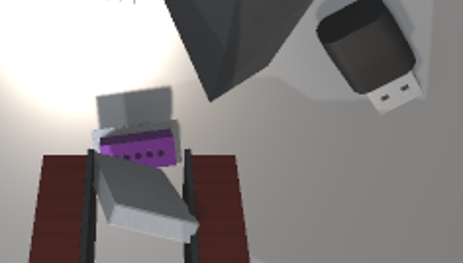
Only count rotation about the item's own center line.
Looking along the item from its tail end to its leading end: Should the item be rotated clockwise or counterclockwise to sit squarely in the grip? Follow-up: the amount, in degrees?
18° counterclockwise

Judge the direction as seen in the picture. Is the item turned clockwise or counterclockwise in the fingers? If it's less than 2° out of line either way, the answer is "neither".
Clockwise
